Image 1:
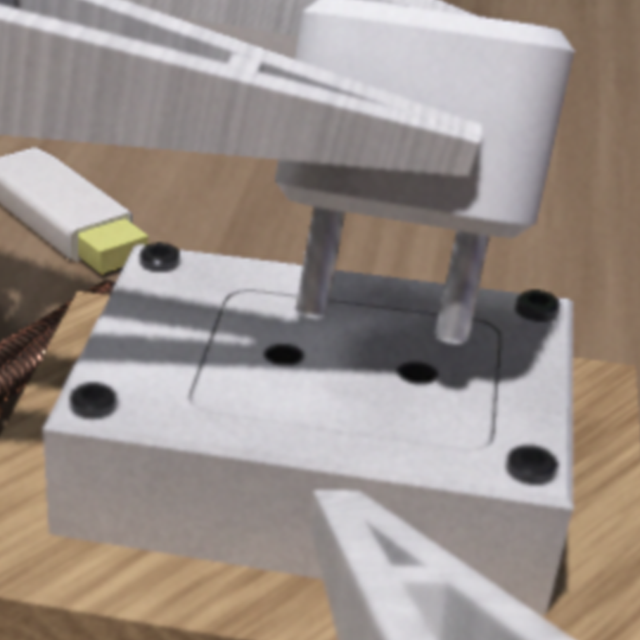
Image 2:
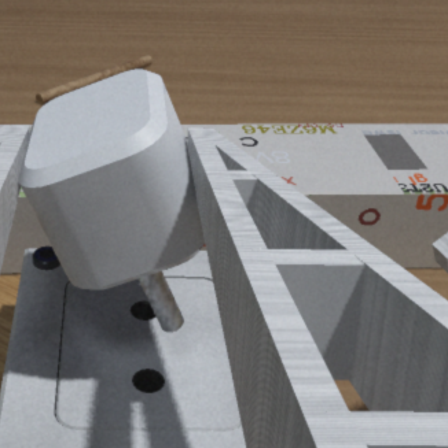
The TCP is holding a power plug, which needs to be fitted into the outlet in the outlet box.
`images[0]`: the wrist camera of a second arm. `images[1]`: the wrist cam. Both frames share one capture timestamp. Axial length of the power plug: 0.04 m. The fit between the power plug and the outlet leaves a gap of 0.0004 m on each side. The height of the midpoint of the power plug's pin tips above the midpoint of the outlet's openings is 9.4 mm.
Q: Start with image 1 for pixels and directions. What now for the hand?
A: Tilt the power plug's tail end 4 degrees left and 23 degrees to the near side, pivoting on its tip. Move the power plug 3.4 mm left and 4.6 mm to the far side. Then push it straight in.
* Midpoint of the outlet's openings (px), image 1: (350, 363)
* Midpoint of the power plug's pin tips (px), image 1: (379, 328)
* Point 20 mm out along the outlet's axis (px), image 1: (364, 238)
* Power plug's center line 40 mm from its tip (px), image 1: (439, 18)
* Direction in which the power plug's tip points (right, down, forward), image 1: [-0.15, 0.95, 0.29]
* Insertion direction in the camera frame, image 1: [-0.01, 0.78, 0.63]
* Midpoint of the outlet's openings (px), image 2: (146, 343)
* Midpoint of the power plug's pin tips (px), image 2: (170, 293)
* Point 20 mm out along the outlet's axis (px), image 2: (150, 259)
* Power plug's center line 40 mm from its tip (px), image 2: (89, 115)
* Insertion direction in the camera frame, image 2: [-0.02, 0.89, 0.45]
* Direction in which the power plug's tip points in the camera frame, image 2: [0.37, 0.85, 0.38]
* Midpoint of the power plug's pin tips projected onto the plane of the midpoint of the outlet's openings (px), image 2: (168, 330)
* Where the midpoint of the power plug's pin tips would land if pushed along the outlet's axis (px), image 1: (372, 385)
